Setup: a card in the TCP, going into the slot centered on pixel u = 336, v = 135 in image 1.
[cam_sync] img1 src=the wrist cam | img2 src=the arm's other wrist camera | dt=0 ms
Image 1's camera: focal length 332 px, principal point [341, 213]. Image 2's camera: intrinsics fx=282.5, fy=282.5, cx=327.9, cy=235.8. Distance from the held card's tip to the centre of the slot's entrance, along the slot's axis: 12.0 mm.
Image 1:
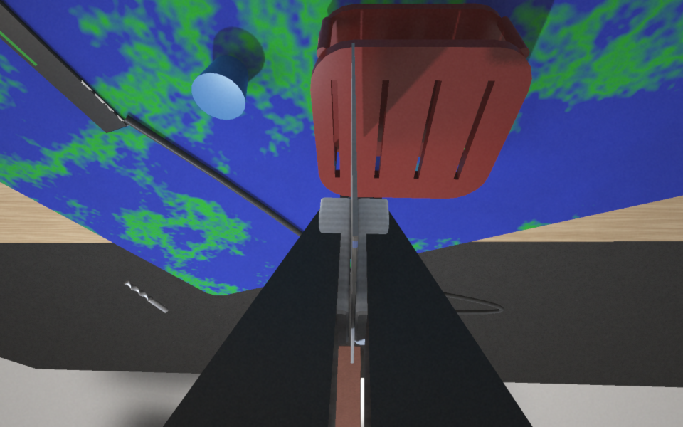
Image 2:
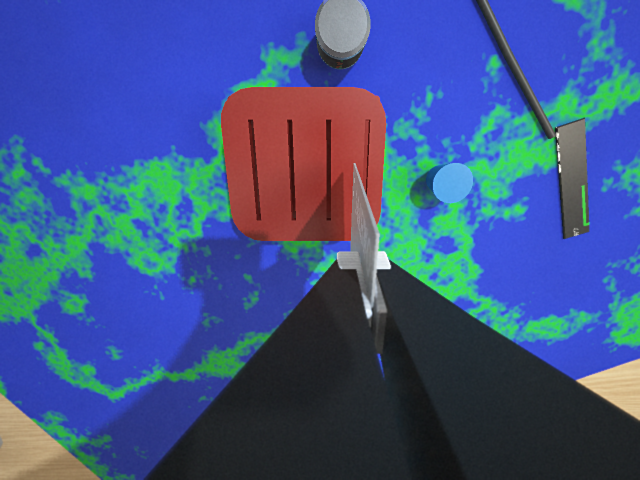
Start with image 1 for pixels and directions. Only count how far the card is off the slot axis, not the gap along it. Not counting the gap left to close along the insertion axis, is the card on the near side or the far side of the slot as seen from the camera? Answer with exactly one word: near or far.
near
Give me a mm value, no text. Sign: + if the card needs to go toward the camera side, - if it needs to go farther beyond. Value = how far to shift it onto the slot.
-20
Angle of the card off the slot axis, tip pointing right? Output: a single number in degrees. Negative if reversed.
-1
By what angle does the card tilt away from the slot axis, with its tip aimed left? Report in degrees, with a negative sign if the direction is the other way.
1
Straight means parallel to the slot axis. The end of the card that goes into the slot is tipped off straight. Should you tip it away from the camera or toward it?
toward
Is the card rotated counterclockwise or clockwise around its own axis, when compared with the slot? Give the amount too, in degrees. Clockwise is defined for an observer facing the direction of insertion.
0 degrees
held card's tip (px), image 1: [352, 115]
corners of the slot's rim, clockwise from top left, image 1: [330, 79], [337, 80], [340, 177], [335, 177]
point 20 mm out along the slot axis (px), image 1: [333, 165]
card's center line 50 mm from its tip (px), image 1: [352, 202]
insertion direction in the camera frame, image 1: [0.04, -0.79, 0.62]
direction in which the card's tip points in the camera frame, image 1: [0.02, -0.72, 0.70]
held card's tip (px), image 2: [352, 212]
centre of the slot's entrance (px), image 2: [365, 173]
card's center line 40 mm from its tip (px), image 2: [357, 246]
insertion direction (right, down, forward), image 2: [0.00, -0.33, 0.94]
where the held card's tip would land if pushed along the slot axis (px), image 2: [350, 207]
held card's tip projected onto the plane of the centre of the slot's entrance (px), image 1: [353, 97]
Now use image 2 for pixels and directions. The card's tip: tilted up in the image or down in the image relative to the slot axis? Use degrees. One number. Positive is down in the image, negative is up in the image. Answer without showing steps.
-6
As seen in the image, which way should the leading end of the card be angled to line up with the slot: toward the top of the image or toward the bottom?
bottom
